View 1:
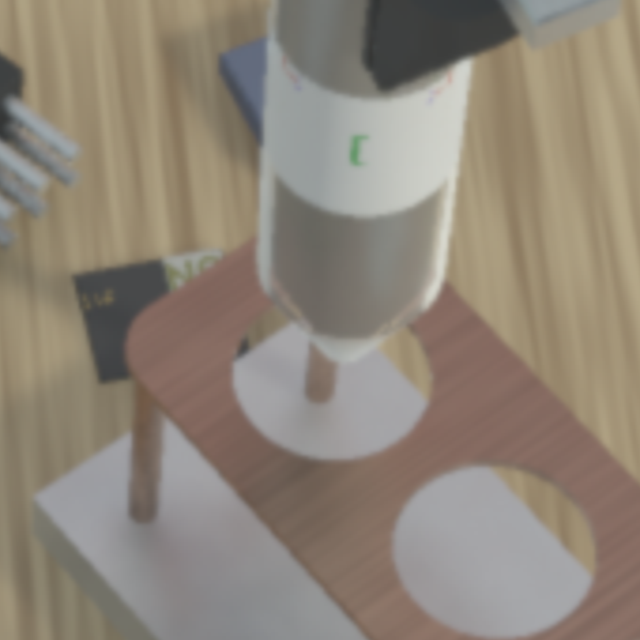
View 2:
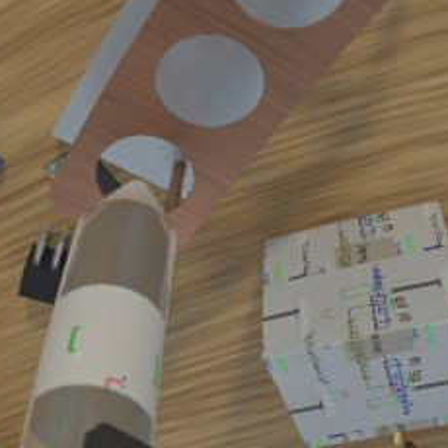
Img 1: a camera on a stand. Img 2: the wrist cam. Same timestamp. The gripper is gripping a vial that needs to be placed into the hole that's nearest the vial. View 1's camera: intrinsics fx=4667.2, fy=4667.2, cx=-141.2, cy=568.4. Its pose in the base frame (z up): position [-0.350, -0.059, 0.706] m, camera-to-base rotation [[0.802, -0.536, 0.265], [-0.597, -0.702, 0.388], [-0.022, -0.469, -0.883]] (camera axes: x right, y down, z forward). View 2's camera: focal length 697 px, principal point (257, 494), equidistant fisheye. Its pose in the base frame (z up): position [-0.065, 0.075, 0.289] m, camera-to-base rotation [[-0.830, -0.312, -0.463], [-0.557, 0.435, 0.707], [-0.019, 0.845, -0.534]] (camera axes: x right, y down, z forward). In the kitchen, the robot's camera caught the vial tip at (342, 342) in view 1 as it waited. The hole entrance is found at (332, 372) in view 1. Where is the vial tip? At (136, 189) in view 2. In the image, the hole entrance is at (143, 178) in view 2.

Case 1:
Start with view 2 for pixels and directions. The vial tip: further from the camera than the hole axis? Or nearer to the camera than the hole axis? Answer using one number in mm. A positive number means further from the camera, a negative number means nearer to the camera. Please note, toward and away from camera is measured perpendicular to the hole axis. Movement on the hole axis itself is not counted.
-0.5

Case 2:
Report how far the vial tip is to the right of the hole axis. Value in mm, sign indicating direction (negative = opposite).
-1.1

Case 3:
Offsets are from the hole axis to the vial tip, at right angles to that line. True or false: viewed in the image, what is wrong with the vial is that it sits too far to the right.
False

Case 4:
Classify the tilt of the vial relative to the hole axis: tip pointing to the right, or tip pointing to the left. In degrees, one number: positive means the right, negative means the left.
-1.4

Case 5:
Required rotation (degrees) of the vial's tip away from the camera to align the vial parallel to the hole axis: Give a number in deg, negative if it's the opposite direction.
0.6
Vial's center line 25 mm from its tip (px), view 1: (351, 254)
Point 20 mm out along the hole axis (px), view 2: (133, 215)
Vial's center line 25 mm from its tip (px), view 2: (125, 242)
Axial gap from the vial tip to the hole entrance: 7.8 mm
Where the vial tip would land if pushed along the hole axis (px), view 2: (140, 175)
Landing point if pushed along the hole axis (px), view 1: (339, 369)
